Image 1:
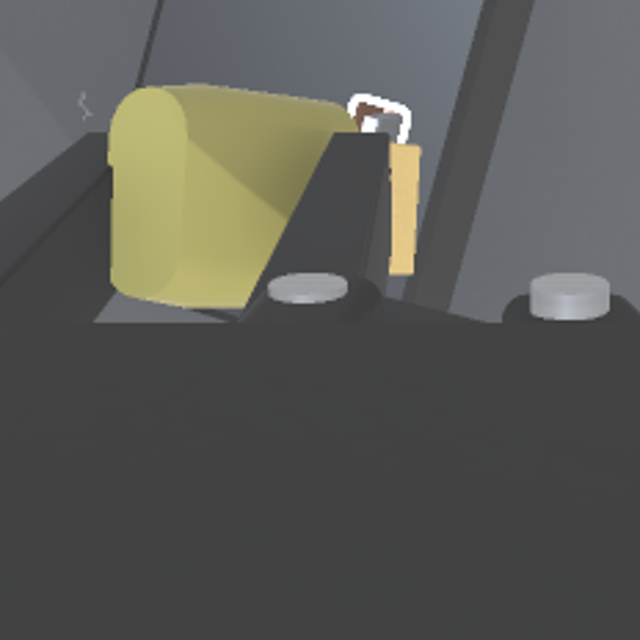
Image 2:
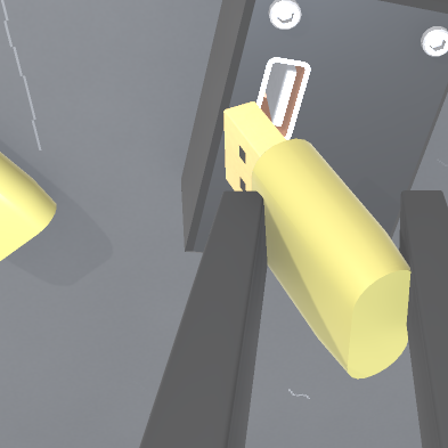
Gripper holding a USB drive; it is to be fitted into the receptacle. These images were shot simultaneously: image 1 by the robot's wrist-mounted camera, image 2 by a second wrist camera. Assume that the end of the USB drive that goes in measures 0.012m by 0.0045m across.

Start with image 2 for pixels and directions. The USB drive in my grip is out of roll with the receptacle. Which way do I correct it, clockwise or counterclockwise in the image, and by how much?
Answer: Clockwise, by 15°.
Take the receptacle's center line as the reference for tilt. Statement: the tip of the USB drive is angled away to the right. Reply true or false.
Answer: false
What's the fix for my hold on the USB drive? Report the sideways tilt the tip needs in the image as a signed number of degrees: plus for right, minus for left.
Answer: 19°
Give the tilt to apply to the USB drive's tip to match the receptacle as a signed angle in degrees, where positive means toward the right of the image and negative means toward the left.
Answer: +19°
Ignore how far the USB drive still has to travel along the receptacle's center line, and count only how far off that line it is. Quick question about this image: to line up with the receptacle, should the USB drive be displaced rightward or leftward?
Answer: It should be displaced rightward.
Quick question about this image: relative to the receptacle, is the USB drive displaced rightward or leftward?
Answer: It's displaced leftward.
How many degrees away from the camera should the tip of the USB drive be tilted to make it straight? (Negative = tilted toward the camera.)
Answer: 10°
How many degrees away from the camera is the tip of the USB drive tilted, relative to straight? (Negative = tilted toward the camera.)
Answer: -10°
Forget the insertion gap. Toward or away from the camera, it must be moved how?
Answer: Away from the camera
